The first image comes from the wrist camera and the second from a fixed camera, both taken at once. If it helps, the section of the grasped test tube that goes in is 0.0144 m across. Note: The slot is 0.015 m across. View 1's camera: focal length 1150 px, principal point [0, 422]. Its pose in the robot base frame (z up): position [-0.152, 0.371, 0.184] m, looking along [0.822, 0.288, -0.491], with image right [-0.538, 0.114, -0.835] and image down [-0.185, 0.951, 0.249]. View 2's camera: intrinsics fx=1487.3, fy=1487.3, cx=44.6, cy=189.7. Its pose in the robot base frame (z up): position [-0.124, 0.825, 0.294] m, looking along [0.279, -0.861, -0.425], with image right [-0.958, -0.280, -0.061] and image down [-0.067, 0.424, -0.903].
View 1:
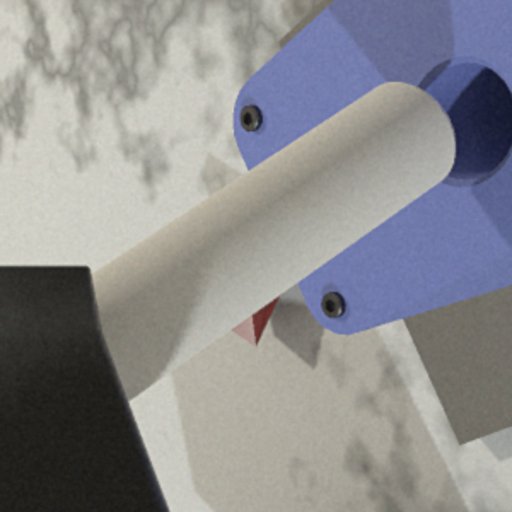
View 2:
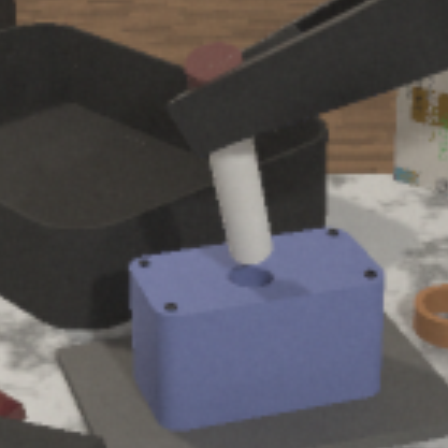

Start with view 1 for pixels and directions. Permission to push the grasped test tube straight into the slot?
Not yet. Tilt the grasped test tube's rear end 19° toward the top of the picture and 8° nearer to the camera, pivoting on its leading end. Then slide it straight in.
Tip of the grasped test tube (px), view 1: [412, 131]
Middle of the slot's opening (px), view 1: [460, 122]
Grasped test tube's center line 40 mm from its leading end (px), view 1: [178, 290]
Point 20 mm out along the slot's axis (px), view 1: [356, 142]
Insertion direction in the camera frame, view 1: [0.84, -0.25, 0.49]
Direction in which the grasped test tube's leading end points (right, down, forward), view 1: [0.79, -0.54, 0.30]
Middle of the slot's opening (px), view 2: [251, 275]
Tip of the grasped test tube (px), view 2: [251, 250]
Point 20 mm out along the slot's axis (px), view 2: [251, 222]
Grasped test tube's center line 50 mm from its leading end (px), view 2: [229, 141]
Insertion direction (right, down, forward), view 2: [0.06, 0.90, 0.42]
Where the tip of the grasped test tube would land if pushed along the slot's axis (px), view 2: [251, 275]
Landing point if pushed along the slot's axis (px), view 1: [460, 122]
